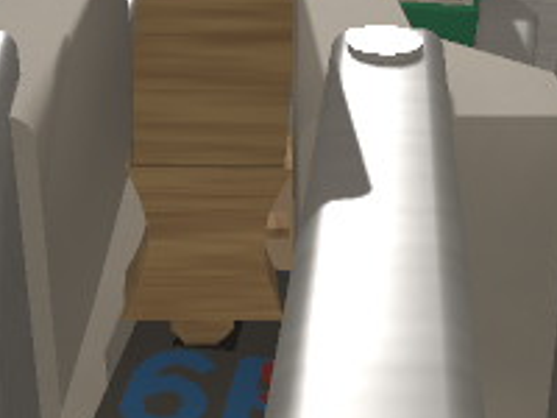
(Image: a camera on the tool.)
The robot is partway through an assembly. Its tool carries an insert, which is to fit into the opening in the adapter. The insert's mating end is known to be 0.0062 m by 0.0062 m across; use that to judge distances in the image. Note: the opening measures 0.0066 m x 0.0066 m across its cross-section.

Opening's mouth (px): (209, 329)
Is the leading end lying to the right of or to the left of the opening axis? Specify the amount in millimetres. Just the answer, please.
Left, 1 mm
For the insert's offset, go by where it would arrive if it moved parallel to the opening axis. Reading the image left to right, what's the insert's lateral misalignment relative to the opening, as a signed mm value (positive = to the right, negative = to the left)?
-1 mm
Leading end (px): (200, 334)
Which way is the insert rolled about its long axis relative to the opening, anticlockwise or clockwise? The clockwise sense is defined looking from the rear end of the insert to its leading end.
Anticlockwise
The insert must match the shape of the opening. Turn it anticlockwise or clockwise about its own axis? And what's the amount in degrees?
Clockwise, 14°
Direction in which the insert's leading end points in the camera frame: [-0.06, 0.92, 0.39]
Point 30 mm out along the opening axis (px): (201, 68)
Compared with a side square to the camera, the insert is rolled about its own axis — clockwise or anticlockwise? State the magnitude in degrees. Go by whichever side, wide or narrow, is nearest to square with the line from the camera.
Anticlockwise, 3°
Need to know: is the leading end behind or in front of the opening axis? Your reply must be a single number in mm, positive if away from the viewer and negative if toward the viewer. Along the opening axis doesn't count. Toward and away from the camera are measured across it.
-2
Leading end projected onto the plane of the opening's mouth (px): (200, 341)
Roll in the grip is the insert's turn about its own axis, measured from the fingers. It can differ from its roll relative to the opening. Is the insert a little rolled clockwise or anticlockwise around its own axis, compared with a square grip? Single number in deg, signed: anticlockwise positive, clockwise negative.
+5
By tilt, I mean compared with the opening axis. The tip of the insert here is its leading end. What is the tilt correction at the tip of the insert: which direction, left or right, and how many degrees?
Right, 4°
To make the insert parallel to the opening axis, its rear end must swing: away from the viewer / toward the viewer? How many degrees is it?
Away, 1°
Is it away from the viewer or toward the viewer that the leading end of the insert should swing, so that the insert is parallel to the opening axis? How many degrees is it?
Toward, 1°
